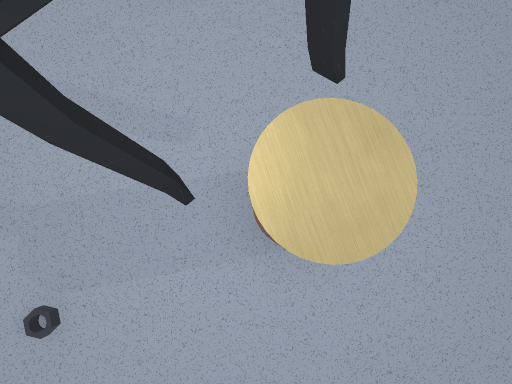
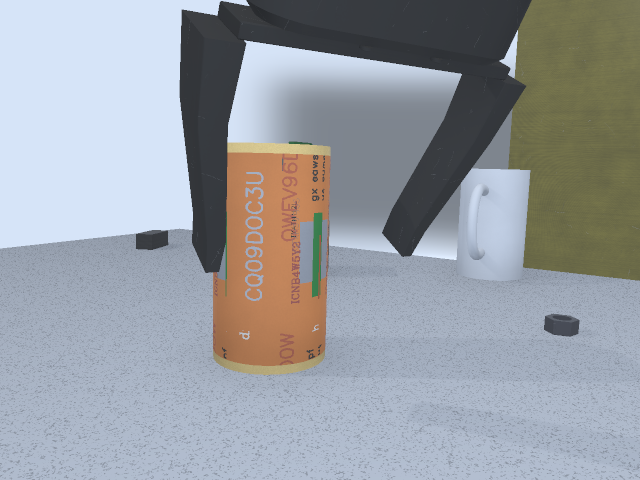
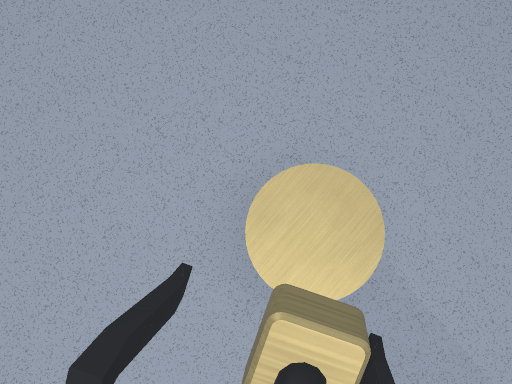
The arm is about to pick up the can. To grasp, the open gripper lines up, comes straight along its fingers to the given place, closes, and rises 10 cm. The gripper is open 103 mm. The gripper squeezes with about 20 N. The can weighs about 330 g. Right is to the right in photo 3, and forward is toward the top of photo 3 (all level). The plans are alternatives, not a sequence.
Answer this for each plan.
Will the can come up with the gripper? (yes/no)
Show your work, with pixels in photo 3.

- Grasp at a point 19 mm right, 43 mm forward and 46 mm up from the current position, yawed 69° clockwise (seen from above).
Open fingertips: (316, 129) and (320, 343)
Their height above the table: 115 mm
Way in: clear.
The fingers overlap it by 14 mm from their tips.
Width at the pads: 65 mm
Once gripped, the pads press on it head-on.
Weight: about 330 g
Center of mass: (304, 234)
The pads can hold that.
Answer: yes

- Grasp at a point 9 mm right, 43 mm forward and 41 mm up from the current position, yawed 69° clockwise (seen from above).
Open fingertips: (294, 132) and (298, 343)
Their height above the table: 110 mm
Way in: clear.
The fingers overlap it by 20 mm from their tips.
Width at the pads: 65 mm
Once gripped, the pads press on it head-on.
Weight: about 330 g
Center of mass: (304, 234)
The pads can hold that.
Answer: yes
